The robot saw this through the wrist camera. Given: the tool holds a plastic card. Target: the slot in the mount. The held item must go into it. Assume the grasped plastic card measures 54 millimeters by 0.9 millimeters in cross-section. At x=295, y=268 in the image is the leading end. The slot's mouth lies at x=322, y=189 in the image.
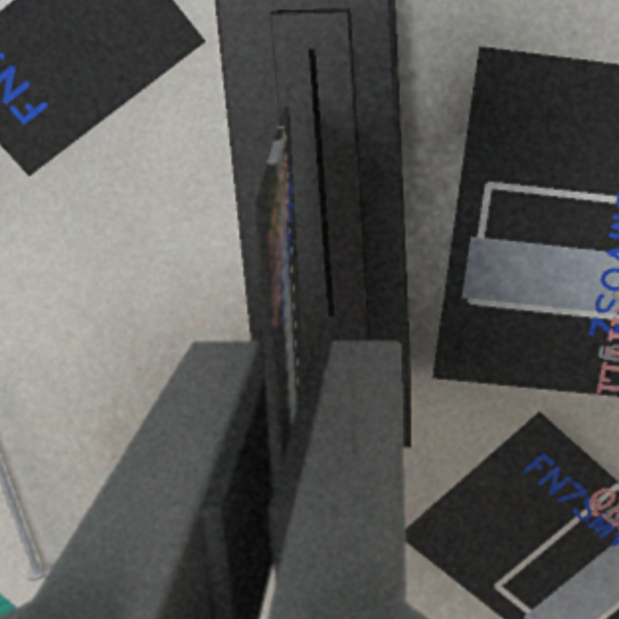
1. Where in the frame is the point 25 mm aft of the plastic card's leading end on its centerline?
x=292, y=311
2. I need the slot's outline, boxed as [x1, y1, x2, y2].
[308, 53, 334, 312]
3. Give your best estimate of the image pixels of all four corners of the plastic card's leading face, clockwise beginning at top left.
x=284, y=115, x=290, y=115, x=305, y=409, x=300, y=410
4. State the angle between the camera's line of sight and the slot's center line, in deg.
17.3
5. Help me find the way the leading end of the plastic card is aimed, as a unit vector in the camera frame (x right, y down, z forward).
[-0.14, -0.24, 0.96]
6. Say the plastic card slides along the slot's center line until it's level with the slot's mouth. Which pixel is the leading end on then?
x=311, y=213
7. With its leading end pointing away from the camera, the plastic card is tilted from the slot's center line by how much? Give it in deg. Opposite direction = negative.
8.2
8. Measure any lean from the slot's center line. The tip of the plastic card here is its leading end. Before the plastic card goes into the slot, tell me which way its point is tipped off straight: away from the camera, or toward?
Away
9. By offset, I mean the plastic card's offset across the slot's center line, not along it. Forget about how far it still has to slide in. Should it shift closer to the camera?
Yes
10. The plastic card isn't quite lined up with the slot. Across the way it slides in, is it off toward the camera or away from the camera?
away
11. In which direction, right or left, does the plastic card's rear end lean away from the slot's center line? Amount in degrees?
3.2° right
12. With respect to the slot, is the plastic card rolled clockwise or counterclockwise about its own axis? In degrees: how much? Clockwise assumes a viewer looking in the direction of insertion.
1.2° clockwise
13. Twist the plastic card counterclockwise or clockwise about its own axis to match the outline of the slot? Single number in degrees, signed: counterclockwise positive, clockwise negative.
1.2
